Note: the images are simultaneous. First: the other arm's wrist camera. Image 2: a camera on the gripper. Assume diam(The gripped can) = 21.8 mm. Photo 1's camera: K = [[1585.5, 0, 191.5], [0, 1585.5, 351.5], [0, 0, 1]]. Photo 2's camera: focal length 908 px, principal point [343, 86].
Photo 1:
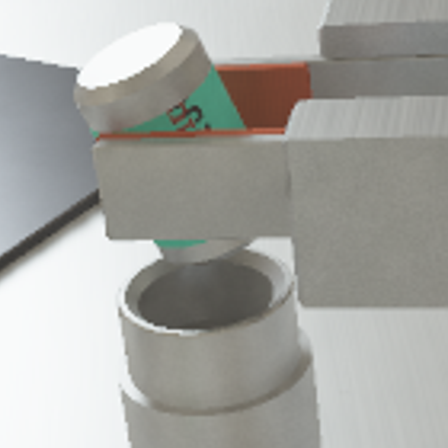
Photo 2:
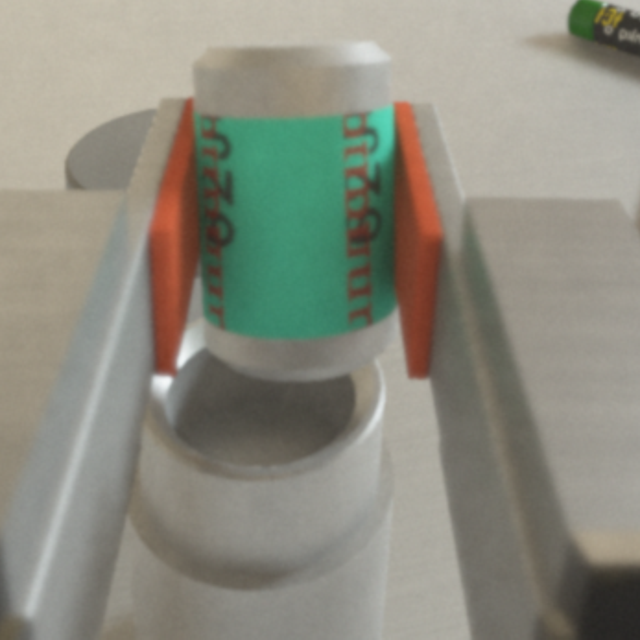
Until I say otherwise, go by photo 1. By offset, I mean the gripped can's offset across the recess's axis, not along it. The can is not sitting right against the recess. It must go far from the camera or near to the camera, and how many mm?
Near to the camera, by 3.8 mm.
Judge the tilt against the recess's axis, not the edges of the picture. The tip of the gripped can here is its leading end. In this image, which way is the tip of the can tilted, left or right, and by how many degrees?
Right, 18.7 degrees
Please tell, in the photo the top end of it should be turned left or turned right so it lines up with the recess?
right
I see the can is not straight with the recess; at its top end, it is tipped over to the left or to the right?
It is tipped to the left.
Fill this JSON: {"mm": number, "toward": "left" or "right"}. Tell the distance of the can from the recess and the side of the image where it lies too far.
{"mm": 4.4, "toward": "right"}
